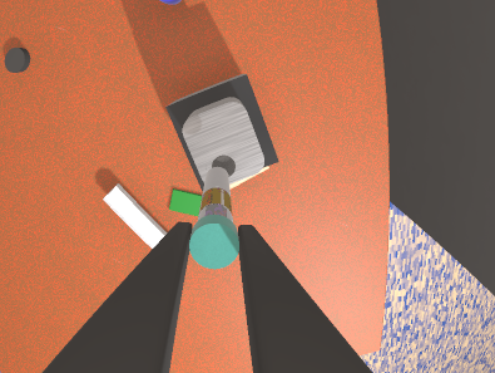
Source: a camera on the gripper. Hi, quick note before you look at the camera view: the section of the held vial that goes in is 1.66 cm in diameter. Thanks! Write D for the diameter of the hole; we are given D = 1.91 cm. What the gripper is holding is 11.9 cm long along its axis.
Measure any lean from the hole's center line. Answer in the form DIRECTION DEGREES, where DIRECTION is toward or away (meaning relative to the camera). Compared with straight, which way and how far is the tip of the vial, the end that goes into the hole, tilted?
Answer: away 4

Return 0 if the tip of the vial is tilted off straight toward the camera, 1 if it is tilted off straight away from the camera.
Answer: 1

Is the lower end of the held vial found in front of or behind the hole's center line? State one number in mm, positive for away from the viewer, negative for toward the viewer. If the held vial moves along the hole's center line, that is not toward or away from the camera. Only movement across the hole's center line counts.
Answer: 0

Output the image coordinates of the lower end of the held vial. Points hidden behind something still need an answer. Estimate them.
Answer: (217, 177)

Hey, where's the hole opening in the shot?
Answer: (223, 166)

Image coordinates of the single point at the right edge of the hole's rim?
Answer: (235, 166)

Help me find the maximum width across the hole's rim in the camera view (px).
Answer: 24 px

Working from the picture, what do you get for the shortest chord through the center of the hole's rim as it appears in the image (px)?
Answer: 23 px

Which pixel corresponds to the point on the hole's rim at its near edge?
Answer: (223, 155)

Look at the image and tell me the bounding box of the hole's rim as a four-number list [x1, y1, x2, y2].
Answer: [211, 155, 235, 178]

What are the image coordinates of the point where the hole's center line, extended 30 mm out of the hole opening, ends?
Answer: (224, 177)

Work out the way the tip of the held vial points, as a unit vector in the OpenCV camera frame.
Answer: [-0.09, -0.29, 0.95]

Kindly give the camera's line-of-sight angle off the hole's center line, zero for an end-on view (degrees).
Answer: 15 deg

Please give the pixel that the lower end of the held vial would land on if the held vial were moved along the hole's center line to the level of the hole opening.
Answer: (217, 166)
